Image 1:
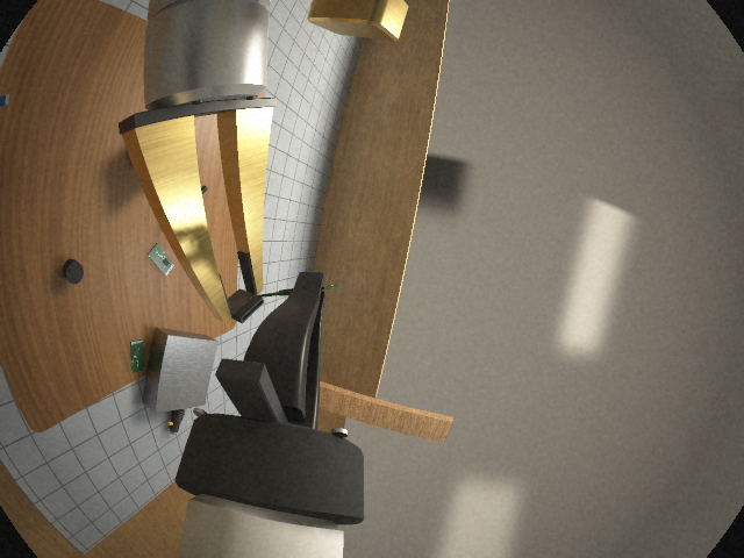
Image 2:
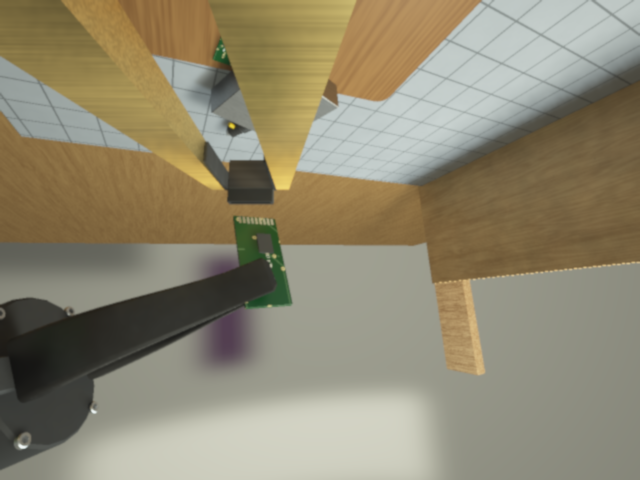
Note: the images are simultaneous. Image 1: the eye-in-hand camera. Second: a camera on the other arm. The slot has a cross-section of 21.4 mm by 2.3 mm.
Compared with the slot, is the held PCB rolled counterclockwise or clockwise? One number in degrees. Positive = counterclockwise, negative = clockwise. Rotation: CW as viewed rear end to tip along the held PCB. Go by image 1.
-29

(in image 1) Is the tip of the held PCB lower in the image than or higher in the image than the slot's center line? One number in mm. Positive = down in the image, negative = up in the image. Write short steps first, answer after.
Tip at (267, 294), slot at (252, 310)
Gap along the axis ≈ 12.3 mm
Pushed straight in, it lands at (253, 289)
Its miss has a component of 19.4 px up in the image
Scale that way ≈ 1.51 px/mm
Offset = 19.4 / 1.51 = 12.8 mm
=> -12.8

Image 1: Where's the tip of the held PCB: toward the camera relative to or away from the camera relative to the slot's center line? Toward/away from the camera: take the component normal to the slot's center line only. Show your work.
Image 1: tip at (267, 294), slot at (252, 310)
Image 2: tip at (254, 217), slot at (250, 202)
Let g be the gap along the axis, d the offset away from image 1's camera, and s the offset downward in image 1
s ≈ -12.9 mm
In image 1 it looks 5.1 mm out along the axis: 0.79 g + 0.61 d + 0.03 s = 5.1
In image 2 it looks 2.1 mm across the axis (right is positive): 0.8 d - 0.6 s = 2.1
Solving: g = 12.4 mm, d = -7.0 mm
=> Toward

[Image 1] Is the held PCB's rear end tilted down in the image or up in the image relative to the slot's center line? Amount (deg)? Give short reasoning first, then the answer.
Tip at (267, 294)
30 mm back along its center line: (308, 289)
If it were straight, that would be at (306, 308)
The difference has a component of 18.4 px up in the image
At about 1.72 px/mm, that's 18.4 / 1.72 = 10.7 mm
Its rear end leans asin(10.7 / 30) = 21° that way, so its tip points down in the image
=> Up, 21°

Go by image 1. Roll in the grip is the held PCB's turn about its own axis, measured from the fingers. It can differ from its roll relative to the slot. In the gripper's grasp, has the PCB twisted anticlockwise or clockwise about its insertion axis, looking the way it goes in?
Clockwise

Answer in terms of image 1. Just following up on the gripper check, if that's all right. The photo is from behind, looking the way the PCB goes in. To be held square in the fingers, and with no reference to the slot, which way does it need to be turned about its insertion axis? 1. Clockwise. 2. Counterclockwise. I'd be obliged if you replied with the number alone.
2
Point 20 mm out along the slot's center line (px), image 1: (275, 319)
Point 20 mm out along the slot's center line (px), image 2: (249, 239)
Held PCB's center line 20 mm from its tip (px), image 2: (260, 254)
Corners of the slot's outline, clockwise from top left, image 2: (230, 202), (270, 202), (271, 203), (231, 203)
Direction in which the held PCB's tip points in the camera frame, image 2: [-0.24, -0.85, 0.46]
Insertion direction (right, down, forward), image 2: [-0.01, -0.98, 0.20]
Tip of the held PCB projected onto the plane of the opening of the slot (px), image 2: (255, 193)

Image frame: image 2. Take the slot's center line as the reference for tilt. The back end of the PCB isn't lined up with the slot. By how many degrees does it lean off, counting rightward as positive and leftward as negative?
+9°

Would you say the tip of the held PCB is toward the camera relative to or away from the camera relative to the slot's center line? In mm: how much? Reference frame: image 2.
Toward, 14.6 mm

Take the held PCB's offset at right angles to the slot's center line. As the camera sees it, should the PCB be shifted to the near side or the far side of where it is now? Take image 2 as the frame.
the far side
